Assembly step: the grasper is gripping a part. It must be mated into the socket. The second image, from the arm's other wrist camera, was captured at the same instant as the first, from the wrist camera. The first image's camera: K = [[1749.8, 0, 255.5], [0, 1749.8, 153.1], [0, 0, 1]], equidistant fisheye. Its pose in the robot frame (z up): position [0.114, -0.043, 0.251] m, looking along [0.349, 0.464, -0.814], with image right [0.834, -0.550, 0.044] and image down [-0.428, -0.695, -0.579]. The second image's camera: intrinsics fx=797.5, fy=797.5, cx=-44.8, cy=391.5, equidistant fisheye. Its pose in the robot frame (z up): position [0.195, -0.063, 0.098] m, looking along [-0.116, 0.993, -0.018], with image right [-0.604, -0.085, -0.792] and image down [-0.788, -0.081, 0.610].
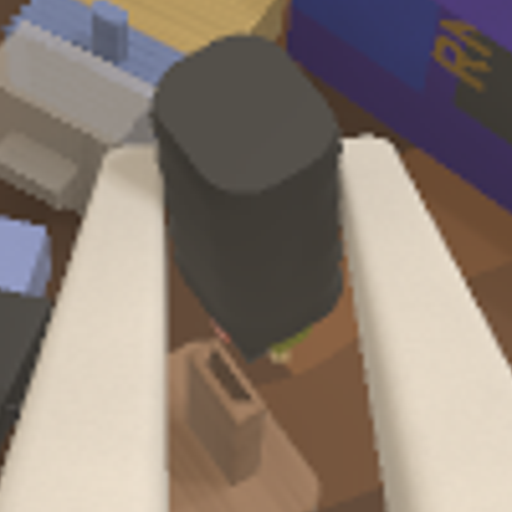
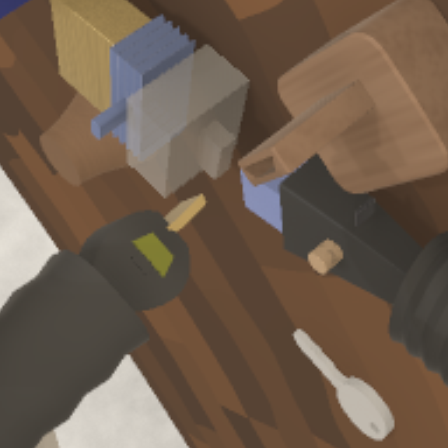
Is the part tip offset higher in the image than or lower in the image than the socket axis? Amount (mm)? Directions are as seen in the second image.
higher, 2.1 mm

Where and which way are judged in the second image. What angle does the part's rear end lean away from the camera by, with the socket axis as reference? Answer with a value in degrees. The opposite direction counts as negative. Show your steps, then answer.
If it were straight, the part would be seen about 67° from end-on
It's seen about 68° from end-on
Its rear end leans 68 - 67 = 1° further from the camera, so its leading end points nearer to the camera
Answer: 1

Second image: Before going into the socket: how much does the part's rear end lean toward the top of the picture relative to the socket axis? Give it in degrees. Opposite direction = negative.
-6

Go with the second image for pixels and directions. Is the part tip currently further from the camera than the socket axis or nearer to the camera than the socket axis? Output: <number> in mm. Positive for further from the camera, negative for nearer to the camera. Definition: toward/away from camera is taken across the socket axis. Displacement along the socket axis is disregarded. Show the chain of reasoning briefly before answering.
The second image: leading end at (195, 201), socket at (261, 168)
The first image: leading end at (265, 340), socket at (226, 378)
Let g be the gap along the axis, d the offset away from the second image's camera, and s the offset downward in the second image
s ≈ -2.1 mm
In the second image it looks 10.7 mm out along the axis: 0.88 g + 0.47 d = 10.7
In the first image it looks 4.7 mm across the axis (right is positive): -0.68 d - 0.73 s = 4.7
Solving: g = 14.6 mm, d = -4.7 mm
Answer: -4.7
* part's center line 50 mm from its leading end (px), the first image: (245, 135)
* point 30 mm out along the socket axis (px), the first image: (234, 264)
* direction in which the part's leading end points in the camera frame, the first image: [0.05, 0.52, 0.85]
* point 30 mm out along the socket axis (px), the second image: (117, 280)
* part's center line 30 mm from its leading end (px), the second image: (49, 344)
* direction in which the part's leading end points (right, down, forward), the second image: [0.72, -0.69, 0.01]
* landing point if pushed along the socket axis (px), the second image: (264, 148)
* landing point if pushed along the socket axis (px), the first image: (260, 392)
